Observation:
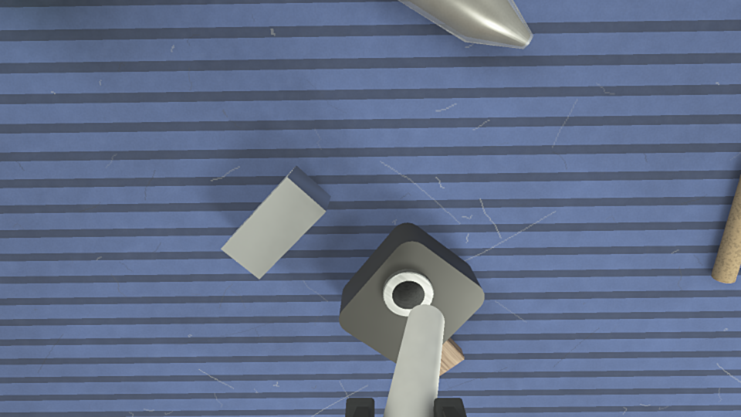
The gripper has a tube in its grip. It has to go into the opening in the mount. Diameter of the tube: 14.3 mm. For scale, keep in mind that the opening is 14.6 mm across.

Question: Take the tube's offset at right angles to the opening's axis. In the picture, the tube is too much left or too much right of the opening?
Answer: Too much right

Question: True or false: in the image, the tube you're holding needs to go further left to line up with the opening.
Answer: True

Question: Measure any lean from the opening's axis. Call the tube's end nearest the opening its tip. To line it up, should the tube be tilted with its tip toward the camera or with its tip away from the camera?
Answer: Tilt it 3° with its tip toward the camera.

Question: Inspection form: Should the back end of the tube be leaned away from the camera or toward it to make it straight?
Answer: The back end should be leaned 3° away from the camera.

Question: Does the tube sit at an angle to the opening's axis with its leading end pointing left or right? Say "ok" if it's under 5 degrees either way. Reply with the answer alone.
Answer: Right

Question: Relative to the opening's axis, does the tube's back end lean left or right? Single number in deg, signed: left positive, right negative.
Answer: 13

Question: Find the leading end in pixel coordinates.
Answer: [426, 320]

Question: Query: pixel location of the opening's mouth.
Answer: [408, 295]

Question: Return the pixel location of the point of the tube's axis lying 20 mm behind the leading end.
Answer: [420, 352]

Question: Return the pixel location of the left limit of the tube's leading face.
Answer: [408, 321]

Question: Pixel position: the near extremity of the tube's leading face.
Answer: [423, 304]

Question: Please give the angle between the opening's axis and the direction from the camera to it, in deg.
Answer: 32

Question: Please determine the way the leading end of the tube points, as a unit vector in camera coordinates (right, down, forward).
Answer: [0.23, -0.31, 0.92]

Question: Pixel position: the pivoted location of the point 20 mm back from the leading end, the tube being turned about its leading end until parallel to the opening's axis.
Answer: [433, 354]
